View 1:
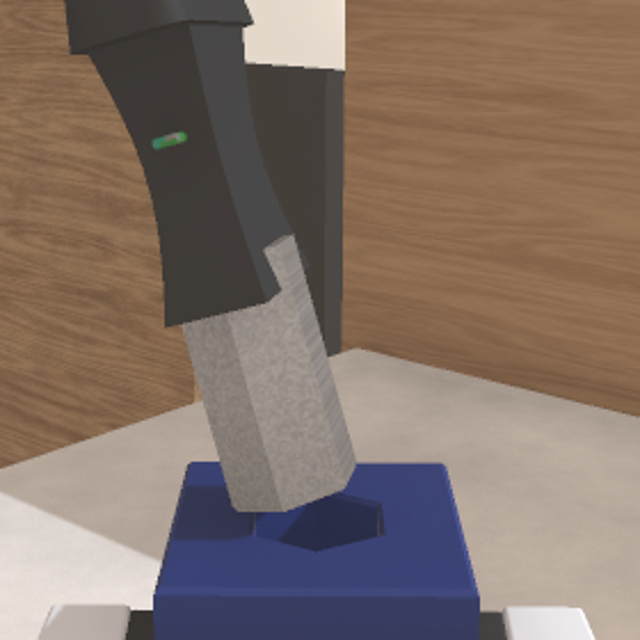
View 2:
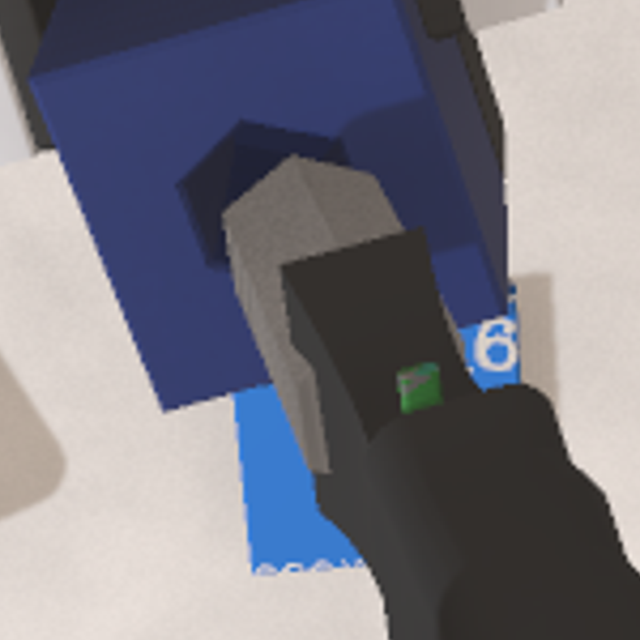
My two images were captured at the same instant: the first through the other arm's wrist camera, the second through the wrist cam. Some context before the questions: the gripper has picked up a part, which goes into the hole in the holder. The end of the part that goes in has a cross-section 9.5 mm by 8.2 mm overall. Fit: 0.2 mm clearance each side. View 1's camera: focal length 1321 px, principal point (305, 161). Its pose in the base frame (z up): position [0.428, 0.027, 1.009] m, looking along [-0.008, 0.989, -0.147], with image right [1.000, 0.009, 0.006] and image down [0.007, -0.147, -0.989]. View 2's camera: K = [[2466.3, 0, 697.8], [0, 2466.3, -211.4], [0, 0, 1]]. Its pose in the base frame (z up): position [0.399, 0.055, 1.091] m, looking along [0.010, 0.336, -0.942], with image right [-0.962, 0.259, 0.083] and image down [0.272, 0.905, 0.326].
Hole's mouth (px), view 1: (316, 517)
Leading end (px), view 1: (297, 489)
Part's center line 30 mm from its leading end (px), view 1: (181, 76)
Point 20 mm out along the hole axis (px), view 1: (317, 235)
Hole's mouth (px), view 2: (274, 203)
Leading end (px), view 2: (302, 228)
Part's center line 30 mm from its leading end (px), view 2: (463, 567)
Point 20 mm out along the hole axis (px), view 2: (242, 412)
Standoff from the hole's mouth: 2 mm
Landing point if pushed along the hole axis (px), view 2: (304, 213)
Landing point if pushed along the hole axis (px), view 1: (297, 511)
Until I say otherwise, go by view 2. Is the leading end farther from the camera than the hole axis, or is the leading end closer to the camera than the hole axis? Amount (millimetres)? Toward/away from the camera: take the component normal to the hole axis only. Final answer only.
0 mm
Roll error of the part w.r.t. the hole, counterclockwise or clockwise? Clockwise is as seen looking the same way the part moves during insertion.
Clockwise
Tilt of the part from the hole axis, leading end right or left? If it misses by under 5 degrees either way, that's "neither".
Left
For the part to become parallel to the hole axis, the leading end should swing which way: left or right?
Right
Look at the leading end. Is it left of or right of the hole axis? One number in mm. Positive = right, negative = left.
2
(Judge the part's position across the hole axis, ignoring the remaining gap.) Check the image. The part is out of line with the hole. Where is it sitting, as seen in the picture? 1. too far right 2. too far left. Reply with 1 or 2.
1
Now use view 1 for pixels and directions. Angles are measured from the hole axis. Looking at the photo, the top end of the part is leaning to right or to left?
left
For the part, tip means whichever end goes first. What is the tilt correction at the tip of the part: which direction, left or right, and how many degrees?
Left, 16°
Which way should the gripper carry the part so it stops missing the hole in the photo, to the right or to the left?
It should carry it to the right.
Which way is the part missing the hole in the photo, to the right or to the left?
It's missing it to the left.
